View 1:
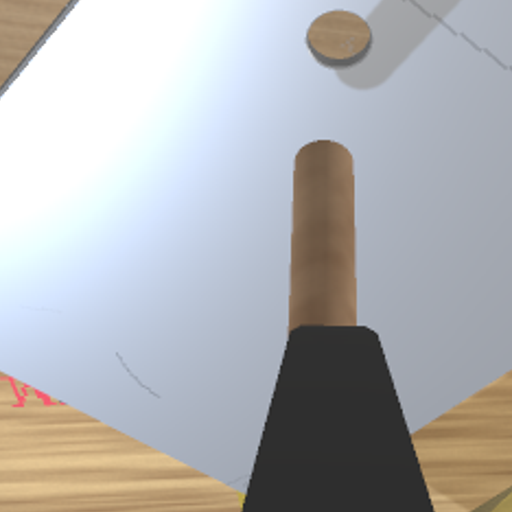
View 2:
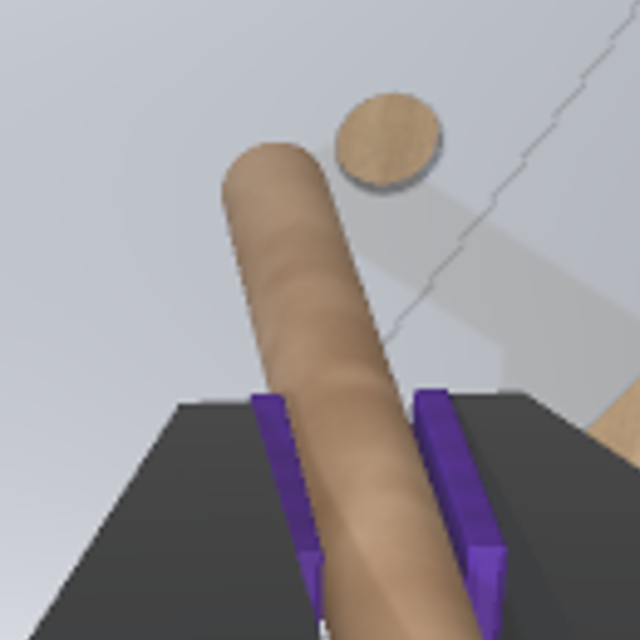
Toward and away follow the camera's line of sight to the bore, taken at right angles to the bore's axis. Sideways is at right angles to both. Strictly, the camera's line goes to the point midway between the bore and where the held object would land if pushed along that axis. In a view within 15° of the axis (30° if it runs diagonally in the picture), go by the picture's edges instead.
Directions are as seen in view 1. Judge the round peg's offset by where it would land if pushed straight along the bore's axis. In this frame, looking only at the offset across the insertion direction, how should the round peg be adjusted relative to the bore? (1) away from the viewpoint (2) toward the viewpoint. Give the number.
2
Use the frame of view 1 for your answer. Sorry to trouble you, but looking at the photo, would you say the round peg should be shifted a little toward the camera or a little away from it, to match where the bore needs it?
toward
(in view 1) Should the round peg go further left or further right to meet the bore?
right
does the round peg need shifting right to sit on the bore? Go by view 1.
yes
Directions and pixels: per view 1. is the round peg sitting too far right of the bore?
no
